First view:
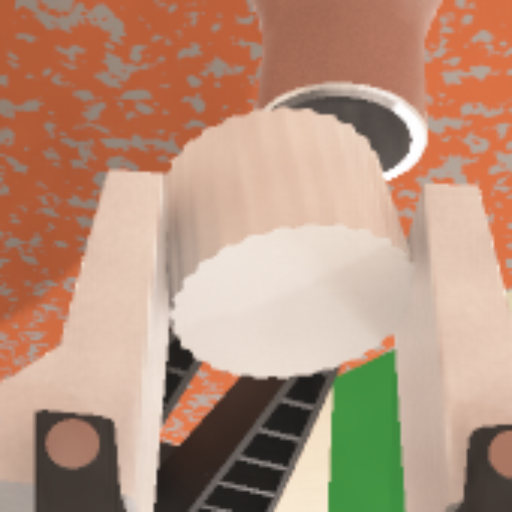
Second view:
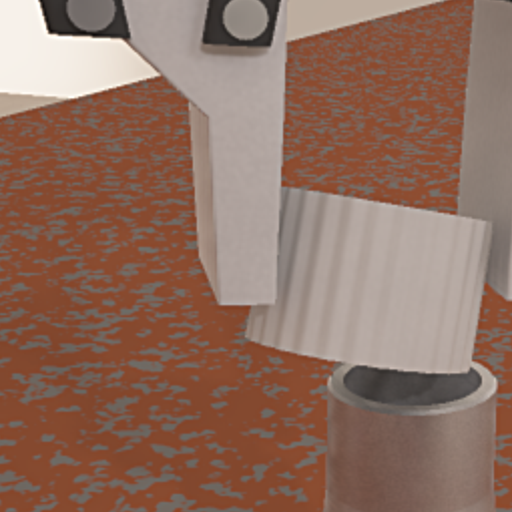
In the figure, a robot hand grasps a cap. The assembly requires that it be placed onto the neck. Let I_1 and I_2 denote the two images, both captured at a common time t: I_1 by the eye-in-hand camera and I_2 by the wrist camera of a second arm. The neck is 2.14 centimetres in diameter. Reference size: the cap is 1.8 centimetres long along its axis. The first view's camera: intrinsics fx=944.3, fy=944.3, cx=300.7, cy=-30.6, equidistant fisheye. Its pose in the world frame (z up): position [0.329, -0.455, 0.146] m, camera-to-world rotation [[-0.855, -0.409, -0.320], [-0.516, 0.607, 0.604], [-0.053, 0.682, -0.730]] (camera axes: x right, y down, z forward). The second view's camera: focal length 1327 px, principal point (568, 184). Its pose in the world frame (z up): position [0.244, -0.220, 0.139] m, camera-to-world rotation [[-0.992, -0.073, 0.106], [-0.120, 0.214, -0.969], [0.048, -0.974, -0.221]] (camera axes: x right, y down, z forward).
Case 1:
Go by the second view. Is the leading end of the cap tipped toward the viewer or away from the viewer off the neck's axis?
toward
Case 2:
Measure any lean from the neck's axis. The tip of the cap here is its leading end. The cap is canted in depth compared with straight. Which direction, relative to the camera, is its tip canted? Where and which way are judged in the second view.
Toward the camera
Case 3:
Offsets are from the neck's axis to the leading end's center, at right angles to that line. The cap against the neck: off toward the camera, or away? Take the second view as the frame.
toward the camera
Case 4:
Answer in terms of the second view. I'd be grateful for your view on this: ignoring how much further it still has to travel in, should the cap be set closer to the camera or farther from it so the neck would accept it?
farther
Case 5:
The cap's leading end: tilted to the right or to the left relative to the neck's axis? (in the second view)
left
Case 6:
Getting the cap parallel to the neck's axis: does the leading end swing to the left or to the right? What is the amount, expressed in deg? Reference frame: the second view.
right, 9°
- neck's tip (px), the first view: (340, 141)
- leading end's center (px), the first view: (271, 192)
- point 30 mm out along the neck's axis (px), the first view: (332, 368)
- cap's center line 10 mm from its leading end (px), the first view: (284, 253)
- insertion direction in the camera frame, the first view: [0.05, -0.68, 0.73]
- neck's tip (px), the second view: (413, 379)
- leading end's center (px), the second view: (358, 352)
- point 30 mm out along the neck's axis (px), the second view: (418, 147)
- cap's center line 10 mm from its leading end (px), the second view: (373, 270)
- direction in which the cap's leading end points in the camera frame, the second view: [-0.17, 0.98, -0.05]
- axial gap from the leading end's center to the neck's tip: 0.57 cm
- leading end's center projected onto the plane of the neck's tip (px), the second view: (358, 396)
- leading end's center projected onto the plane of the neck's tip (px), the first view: (275, 155)
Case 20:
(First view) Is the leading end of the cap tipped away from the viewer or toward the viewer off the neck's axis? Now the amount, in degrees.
away, 12°
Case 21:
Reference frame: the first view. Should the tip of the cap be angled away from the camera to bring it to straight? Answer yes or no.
no
